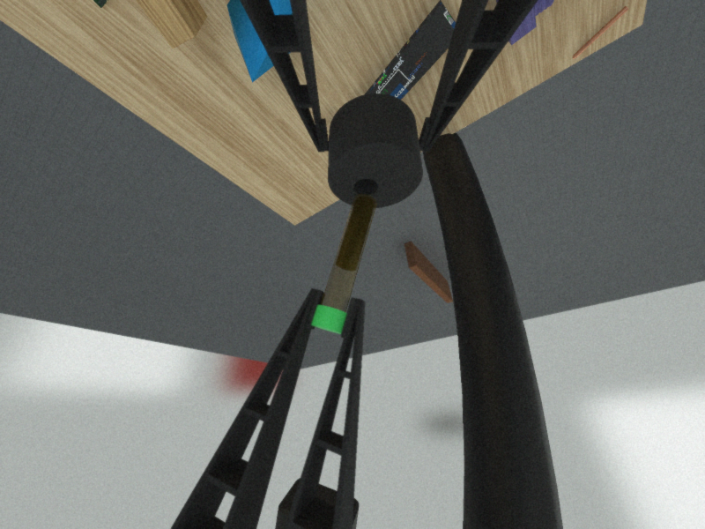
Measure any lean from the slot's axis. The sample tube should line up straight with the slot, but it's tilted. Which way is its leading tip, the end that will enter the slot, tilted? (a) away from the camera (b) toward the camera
b

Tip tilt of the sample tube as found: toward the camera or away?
As found, the tip is tilted 4° toward the camera.

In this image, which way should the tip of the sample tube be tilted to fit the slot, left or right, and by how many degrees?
Left, 17 degrees

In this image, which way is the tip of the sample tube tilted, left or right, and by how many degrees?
Right, 17 degrees

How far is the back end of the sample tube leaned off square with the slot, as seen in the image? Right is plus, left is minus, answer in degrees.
-17°
